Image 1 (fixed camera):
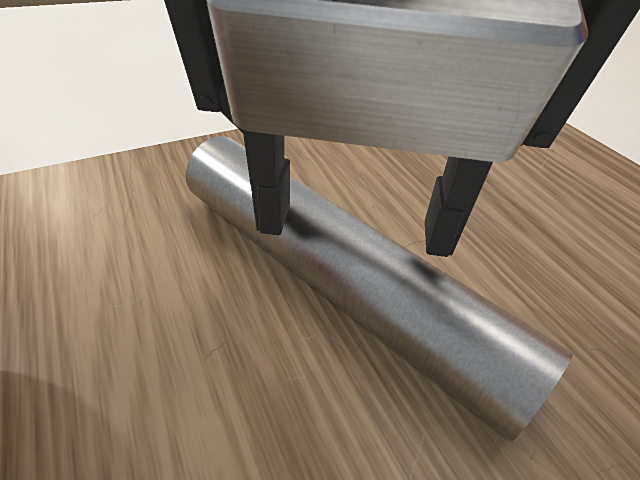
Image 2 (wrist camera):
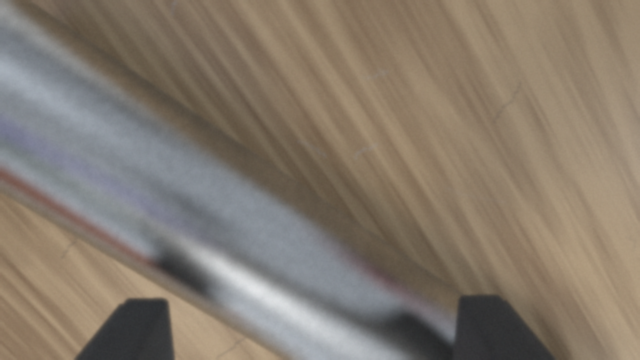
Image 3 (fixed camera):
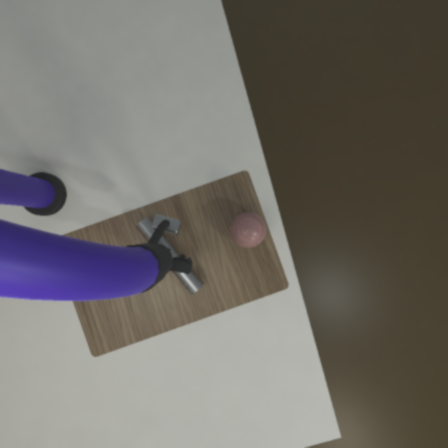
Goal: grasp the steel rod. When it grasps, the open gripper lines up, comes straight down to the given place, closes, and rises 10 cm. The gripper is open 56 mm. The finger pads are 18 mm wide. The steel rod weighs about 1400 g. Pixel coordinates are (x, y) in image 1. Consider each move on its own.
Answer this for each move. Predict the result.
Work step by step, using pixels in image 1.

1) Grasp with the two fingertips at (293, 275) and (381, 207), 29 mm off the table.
Way in: clear.
The fingers overlap it by 7 mm from their tips.
They meet a corner or a slope.
That's too steep for friction to hold.
Answer: It slips out of the fingers as they lift.

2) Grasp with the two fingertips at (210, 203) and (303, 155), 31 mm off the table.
Way in: clear.
The fingers overlap it by 4 mm from their tips.
They meet a corner or a slope.
That's too steep for friction to hold.
Answer: It slips out of the fingers as they lift.
